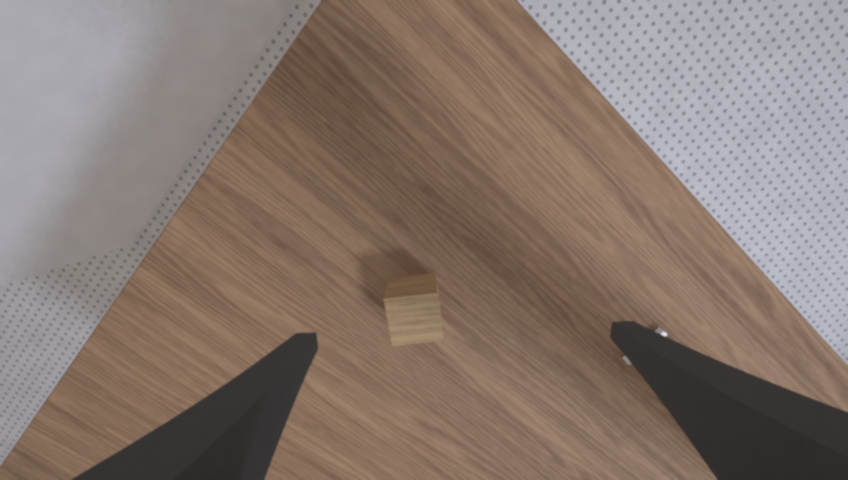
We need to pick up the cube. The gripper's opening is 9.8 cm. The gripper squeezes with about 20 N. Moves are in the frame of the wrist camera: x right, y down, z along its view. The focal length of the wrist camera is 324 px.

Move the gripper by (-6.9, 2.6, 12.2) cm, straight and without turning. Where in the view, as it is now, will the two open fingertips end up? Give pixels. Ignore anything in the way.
(277, 323) and (414, 318)

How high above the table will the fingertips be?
2.6 cm

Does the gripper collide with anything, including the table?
Yes

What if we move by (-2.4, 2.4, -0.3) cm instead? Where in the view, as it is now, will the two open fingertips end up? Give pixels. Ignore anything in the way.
(240, 416) and (540, 406)

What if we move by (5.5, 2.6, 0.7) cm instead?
(475, 406) and (752, 397)

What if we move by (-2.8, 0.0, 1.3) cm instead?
(254, 329) and (516, 319)
